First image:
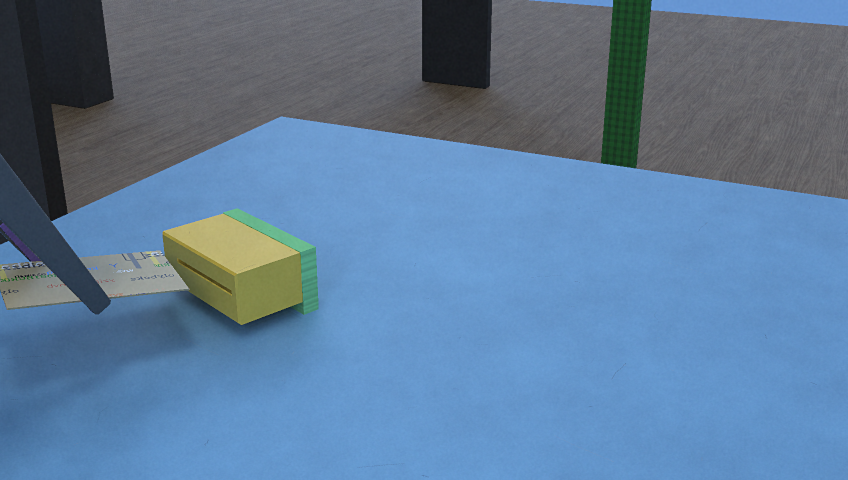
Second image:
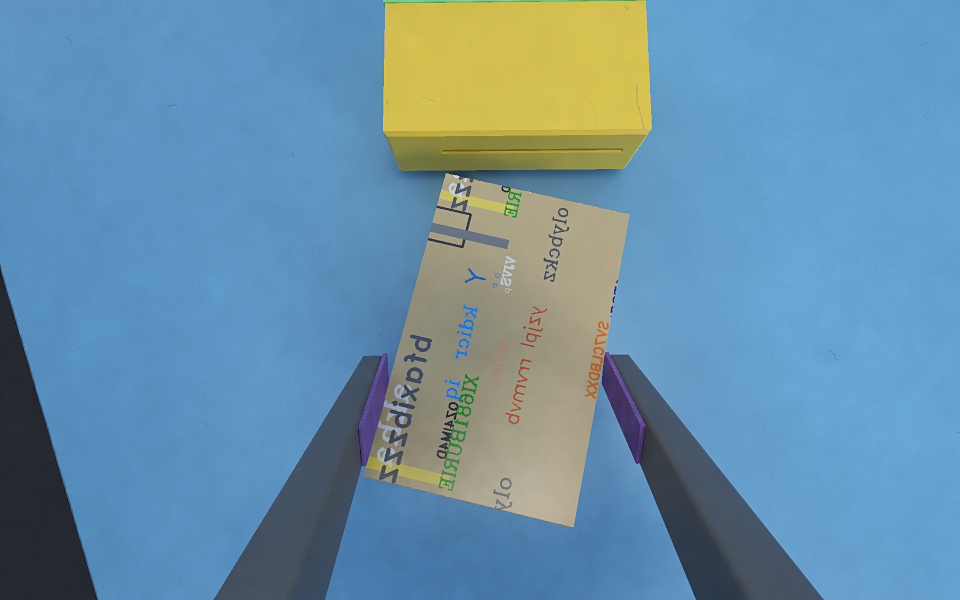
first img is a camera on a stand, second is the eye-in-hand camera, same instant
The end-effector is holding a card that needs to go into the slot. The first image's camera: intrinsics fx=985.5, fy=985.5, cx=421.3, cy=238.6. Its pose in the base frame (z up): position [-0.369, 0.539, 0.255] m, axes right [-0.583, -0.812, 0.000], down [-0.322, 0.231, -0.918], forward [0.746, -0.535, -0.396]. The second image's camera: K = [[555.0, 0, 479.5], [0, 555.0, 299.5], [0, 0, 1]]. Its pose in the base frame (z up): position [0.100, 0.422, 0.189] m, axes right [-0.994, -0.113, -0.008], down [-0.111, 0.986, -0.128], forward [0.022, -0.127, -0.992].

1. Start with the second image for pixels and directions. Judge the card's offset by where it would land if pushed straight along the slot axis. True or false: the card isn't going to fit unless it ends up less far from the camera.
False
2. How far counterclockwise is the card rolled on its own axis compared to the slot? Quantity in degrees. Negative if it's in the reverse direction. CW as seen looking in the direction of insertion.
-1
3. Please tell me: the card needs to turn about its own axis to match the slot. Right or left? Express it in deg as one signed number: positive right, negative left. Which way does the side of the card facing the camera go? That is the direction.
-1
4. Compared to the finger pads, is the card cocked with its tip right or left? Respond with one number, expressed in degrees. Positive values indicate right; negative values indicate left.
14
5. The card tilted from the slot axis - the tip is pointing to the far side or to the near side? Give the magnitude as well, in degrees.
far side, 8 degrees
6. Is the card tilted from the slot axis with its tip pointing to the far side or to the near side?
far side
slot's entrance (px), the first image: [203, 276]
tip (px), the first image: [174, 269]
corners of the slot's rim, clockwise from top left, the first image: [177, 259], [230, 290], [231, 294], [178, 262]
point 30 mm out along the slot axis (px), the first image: [153, 292]
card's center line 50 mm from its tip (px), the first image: [75, 279]
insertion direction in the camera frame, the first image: [0.74, -0.27, 0.62]
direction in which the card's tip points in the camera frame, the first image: [0.87, -0.08, 0.49]
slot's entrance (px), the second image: [531, 151]
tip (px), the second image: [537, 194]
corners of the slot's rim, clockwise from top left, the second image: [443, 150], [621, 148], [619, 151], [443, 153]
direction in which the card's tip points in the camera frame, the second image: [0.23, -0.94, 0.24]
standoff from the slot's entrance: 16.8 mm
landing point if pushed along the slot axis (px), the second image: [536, 138]
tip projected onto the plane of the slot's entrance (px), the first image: [202, 260]
